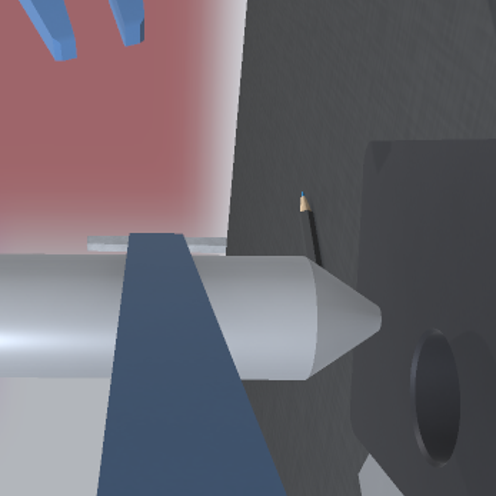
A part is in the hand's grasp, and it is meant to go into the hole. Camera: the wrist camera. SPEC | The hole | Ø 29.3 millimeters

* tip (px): (377, 318)
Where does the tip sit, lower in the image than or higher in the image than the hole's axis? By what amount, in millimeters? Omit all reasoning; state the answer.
higher, 17.3 mm
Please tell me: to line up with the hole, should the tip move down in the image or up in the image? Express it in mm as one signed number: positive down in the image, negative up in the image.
17.3
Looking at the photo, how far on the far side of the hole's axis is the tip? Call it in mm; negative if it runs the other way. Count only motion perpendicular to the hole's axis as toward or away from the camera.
-4.5
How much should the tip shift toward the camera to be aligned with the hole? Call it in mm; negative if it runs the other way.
-4.5
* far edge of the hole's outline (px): (411, 394)
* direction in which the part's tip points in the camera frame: [1.00, 0.01, -0.01]
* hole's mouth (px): (433, 397)
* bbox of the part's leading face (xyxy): [374, 306, 381, 331]
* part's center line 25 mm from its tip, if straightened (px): (265, 317)
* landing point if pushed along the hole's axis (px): (438, 319)
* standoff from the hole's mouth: 13.6 mm
